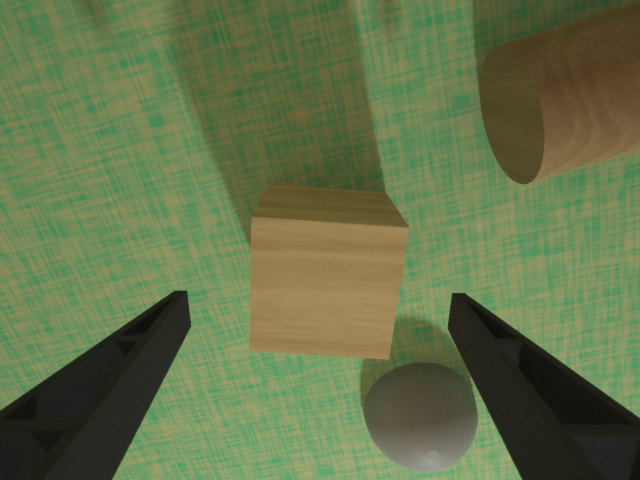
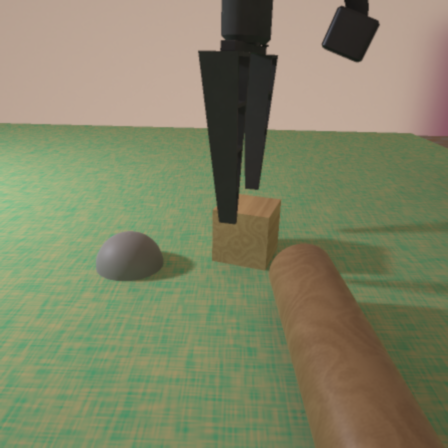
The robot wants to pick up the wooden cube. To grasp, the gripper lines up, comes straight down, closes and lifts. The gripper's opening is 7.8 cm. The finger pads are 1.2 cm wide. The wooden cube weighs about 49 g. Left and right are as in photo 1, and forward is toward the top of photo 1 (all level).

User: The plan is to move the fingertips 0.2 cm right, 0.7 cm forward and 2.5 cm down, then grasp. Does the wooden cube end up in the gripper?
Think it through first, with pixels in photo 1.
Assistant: Open fingertips: (213, 256) and (435, 258)
Their height above the table: 1.8 cm
Way in: clear.
The fingers overlap it by 2.5 cm from their tips.
Width at the pads: 4.4 cm
Once gripped, the pads press on it head-on.
Weight: about 49 g
Center of mass: (324, 263), 0.1 cm horizontally from the middle of where it's gripped
The pads can hold that.
Answer: Yes.

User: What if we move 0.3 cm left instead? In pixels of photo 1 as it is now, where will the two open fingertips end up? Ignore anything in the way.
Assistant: (179, 308) and (439, 310)

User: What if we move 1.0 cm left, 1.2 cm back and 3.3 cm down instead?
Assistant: (194, 291) and (395, 293)
